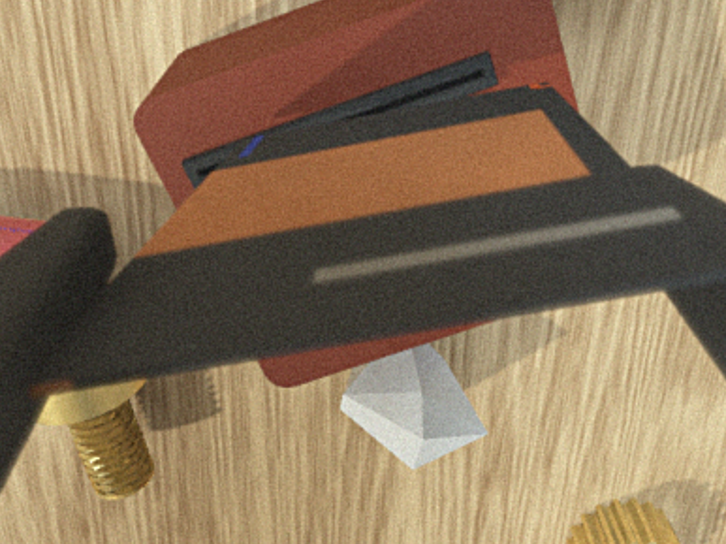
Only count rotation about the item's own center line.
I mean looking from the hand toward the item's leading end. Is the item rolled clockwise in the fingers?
No
